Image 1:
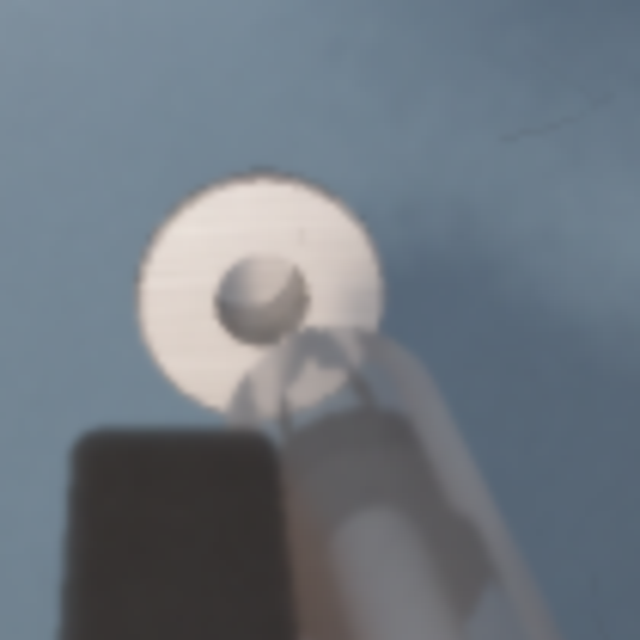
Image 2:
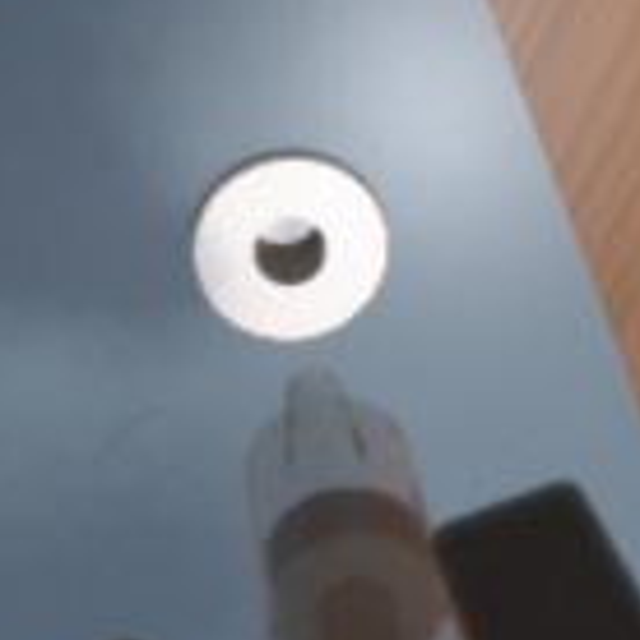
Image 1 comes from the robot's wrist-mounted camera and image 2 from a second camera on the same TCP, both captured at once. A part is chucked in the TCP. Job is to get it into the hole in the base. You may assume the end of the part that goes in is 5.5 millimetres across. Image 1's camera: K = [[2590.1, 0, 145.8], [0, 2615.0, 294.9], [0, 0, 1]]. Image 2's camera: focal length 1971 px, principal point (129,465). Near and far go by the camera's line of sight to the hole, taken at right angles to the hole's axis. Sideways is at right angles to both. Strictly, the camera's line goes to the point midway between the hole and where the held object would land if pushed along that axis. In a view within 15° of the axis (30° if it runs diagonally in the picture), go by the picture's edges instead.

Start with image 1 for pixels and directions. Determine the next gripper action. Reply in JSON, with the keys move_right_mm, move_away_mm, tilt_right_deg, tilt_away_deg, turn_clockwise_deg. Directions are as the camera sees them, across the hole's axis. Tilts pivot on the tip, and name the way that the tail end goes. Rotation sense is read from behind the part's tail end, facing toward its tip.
{"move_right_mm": -1.3, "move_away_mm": 2.1, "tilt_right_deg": 1, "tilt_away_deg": 0, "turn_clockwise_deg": 0}
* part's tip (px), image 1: (309,363)
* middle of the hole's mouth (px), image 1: (262,300)
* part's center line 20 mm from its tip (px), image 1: (349,476)
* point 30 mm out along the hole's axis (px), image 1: (316,443)
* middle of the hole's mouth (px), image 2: (290,251)
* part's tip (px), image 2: (313,392)
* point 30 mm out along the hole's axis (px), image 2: (314,405)
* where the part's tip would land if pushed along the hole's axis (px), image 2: (295,278)
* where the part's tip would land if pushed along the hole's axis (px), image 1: (269,265)
